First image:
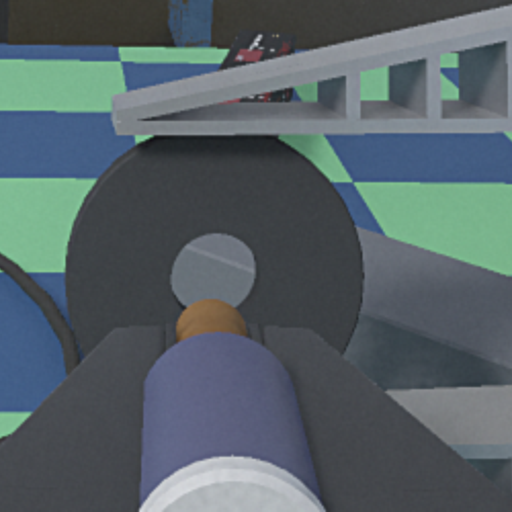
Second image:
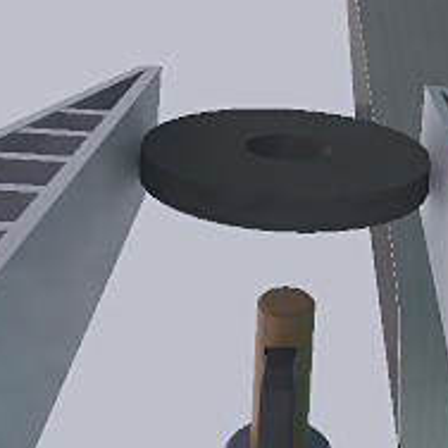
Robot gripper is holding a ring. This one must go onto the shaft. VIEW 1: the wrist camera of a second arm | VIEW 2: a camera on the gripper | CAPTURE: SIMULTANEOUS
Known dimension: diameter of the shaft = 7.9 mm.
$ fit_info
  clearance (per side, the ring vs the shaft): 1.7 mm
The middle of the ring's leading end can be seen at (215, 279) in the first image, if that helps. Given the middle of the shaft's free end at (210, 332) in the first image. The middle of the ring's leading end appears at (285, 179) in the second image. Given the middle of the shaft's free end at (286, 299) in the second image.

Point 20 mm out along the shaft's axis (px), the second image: (294, 158)

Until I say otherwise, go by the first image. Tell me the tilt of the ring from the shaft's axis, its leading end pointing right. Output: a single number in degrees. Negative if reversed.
+5

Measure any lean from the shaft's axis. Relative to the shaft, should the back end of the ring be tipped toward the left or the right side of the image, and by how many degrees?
Toward the right side, 5 degrees
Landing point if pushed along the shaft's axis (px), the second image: (278, 303)

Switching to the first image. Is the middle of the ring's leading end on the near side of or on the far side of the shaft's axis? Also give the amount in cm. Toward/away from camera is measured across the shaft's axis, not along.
0.09 cm to the near side

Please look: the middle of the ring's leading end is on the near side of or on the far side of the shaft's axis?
Near side

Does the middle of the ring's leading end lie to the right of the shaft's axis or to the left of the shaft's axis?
Right
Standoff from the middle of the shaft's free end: 1.75 cm
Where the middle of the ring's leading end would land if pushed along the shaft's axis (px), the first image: (221, 323)

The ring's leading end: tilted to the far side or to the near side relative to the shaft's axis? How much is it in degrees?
1° to the near side
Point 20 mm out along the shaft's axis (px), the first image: (205, 281)
